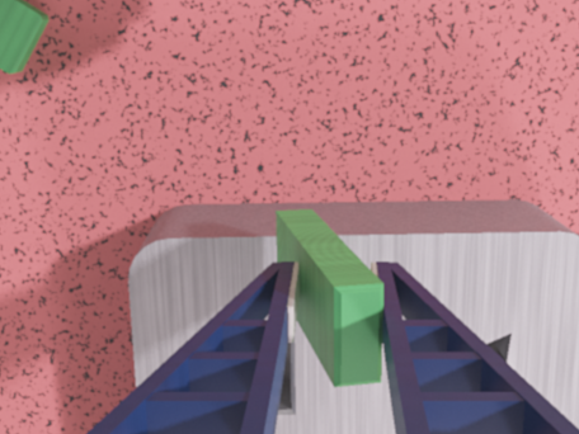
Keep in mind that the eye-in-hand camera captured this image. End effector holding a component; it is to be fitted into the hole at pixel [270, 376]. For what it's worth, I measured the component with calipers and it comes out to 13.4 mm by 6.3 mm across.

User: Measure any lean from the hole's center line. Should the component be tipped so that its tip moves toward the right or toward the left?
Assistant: Its tip should move toward the right.

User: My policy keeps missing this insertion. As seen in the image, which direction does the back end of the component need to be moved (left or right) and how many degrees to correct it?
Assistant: Left, 9 degrees

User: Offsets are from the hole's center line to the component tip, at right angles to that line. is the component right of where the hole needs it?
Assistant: yes

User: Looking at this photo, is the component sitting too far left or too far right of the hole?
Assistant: It's sitting too far right.

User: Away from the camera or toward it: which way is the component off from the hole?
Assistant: toward

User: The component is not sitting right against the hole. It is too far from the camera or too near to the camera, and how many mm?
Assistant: Too near to the camera, by 29.0 mm.
